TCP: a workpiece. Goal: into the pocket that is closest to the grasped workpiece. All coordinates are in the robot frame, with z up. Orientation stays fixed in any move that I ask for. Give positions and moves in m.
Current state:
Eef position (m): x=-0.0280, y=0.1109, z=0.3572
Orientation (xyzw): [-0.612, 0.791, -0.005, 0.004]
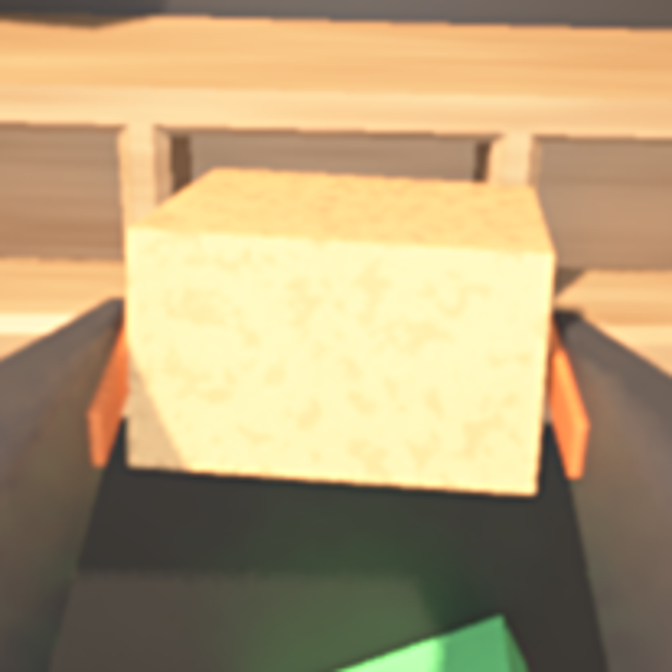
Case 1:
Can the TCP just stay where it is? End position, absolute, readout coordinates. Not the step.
x=-0.0280, y=0.1109, z=0.3572
